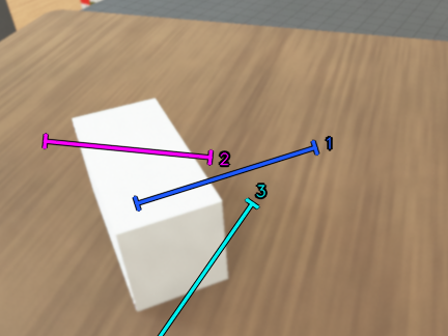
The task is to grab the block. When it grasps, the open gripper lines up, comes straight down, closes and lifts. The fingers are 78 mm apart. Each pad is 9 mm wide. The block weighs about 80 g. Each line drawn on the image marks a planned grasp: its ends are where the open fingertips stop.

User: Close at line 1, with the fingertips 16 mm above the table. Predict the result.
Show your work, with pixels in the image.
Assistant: Open fingertips: [136, 203] and [315, 147]
Way in: a finger hits the block at [116, 155].
Answer: A finger hits the block on the way in.
